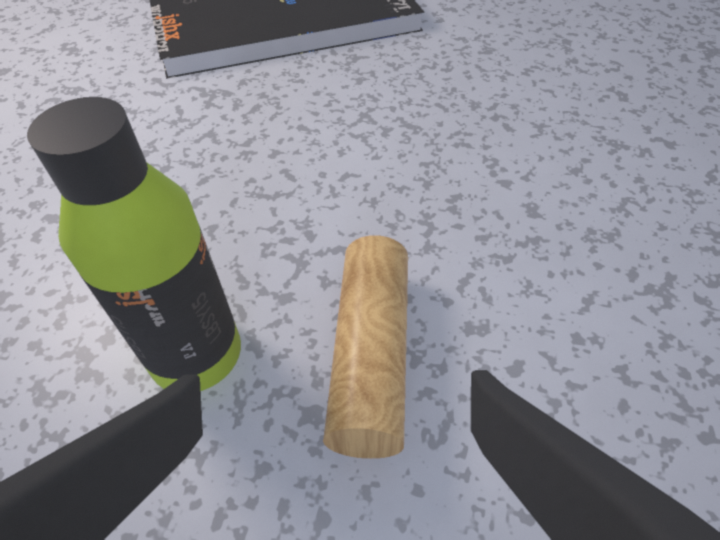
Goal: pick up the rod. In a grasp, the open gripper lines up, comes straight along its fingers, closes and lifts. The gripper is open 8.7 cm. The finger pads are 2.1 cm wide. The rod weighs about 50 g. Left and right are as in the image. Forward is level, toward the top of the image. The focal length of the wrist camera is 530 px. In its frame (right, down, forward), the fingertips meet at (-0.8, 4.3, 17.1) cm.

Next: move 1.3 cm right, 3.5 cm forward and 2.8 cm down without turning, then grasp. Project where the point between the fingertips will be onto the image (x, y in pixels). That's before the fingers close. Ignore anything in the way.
(373, 352)

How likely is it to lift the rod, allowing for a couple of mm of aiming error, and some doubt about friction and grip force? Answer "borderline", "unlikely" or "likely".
unlikely

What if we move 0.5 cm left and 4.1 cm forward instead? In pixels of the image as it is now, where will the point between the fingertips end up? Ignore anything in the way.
(324, 300)

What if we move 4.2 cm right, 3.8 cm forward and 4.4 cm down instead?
(441, 363)
